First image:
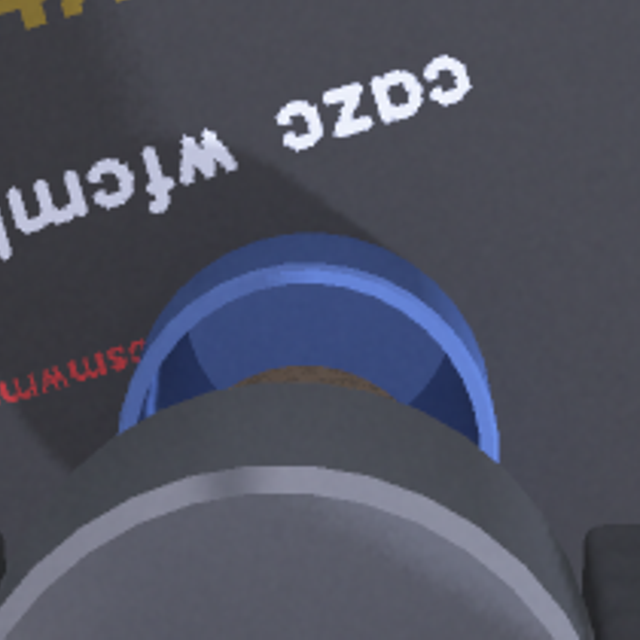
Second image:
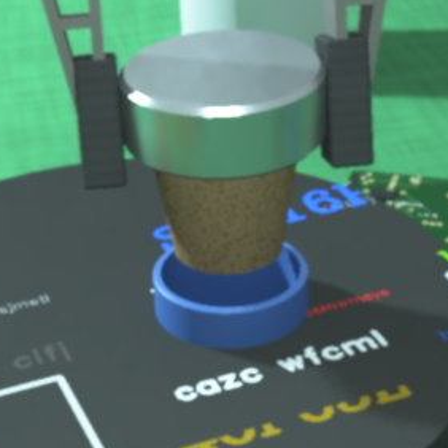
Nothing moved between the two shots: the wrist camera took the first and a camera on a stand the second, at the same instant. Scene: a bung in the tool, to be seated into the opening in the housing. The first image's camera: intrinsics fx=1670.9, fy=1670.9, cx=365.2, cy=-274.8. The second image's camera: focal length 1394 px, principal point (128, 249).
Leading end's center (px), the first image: (304, 504)
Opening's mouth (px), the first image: (307, 457)
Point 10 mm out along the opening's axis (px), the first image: (302, 518)
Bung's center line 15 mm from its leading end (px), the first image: (296, 609)
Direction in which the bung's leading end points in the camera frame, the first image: [0.00, 0.01, 1.00]
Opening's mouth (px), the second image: (230, 269)
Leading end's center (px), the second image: (228, 246)
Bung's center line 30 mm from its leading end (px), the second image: (222, 101)
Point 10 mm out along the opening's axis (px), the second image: (228, 223)
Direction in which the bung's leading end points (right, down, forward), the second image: [0.07, 0.86, 0.51]
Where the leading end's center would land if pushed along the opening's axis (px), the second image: (229, 264)
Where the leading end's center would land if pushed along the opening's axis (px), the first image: (306, 480)

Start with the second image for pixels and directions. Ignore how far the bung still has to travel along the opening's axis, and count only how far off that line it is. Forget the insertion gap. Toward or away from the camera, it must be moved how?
Toward the camera

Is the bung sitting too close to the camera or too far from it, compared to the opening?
Too far
